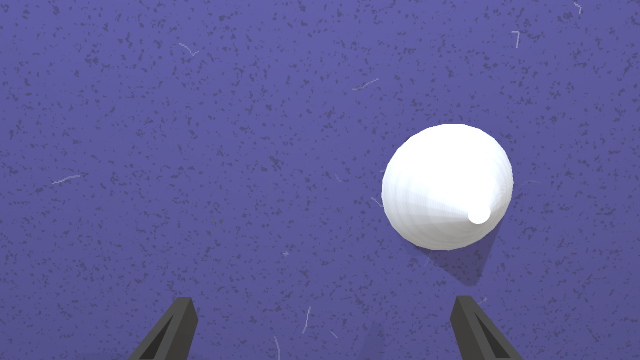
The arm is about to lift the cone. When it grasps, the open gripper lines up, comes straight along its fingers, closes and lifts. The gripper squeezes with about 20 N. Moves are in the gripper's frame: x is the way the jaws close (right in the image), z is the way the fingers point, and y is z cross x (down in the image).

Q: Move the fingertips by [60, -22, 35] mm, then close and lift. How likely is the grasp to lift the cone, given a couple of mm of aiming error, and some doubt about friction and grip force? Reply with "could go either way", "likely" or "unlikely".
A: could go either way
